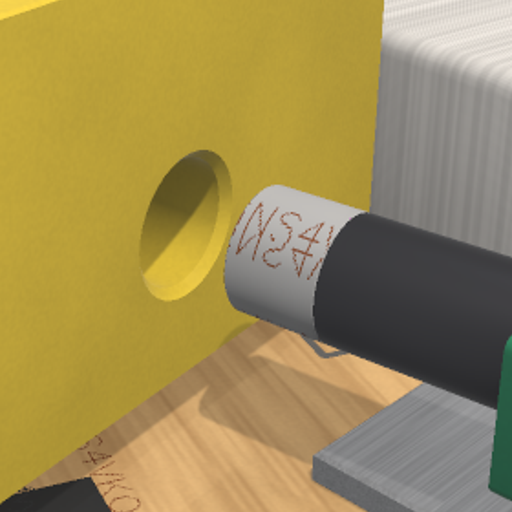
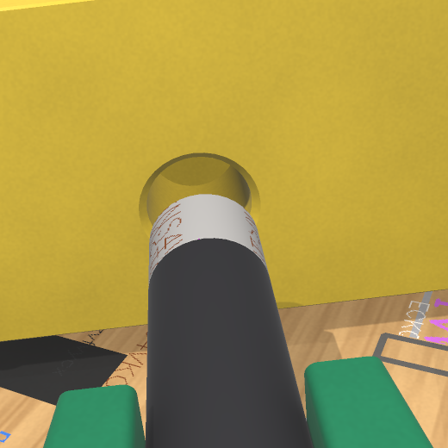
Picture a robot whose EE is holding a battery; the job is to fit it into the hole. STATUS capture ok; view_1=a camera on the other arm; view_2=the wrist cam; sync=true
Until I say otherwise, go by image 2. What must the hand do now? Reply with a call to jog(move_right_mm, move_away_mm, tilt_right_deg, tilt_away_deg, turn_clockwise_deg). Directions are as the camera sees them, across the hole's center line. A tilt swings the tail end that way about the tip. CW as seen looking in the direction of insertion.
jog(0.0, 0.4, 0, 0, 0)
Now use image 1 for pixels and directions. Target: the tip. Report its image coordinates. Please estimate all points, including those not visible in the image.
(260, 247)
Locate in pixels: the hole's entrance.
(187, 225)
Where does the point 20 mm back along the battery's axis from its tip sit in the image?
(389, 292)
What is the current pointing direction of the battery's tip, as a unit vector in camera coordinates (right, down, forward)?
[-0.78, -0.22, 0.59]
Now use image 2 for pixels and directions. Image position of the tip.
(204, 241)
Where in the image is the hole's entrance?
(199, 208)
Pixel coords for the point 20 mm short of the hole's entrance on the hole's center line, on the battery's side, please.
(207, 268)
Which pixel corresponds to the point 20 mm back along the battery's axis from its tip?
(212, 314)
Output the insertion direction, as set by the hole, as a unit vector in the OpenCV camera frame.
[-0.05, -0.40, 0.91]
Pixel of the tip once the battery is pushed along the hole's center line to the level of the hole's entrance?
(199, 206)
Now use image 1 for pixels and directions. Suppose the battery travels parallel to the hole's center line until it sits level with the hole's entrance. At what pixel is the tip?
(188, 222)
